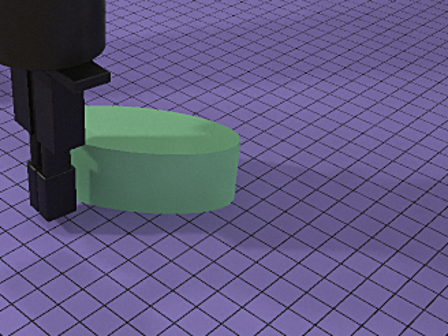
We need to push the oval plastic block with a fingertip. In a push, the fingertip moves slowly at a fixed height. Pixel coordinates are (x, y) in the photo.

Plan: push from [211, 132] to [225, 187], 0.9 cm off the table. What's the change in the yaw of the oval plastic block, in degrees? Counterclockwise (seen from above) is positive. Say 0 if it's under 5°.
-20
